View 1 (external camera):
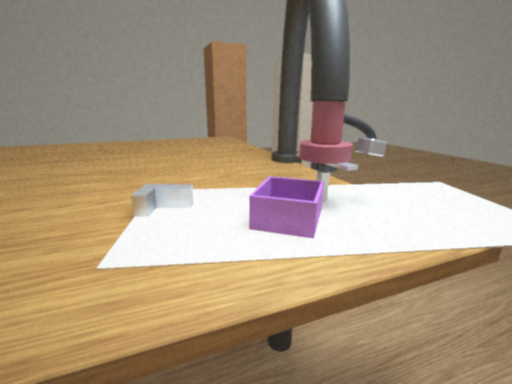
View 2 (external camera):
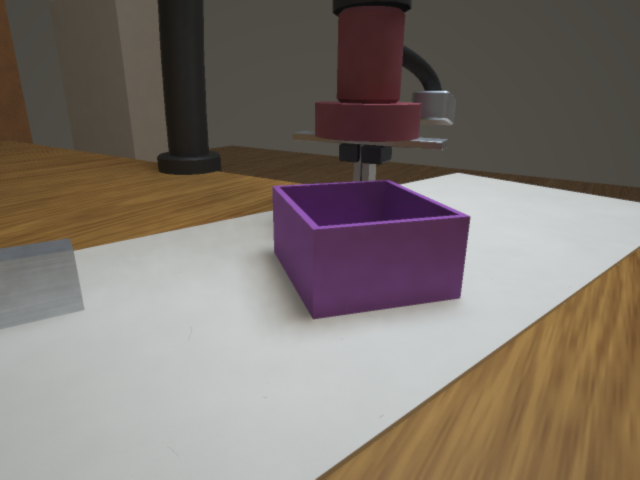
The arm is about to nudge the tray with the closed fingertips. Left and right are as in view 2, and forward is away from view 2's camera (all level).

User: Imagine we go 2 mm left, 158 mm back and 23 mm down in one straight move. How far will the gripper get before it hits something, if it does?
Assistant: About 27 mm
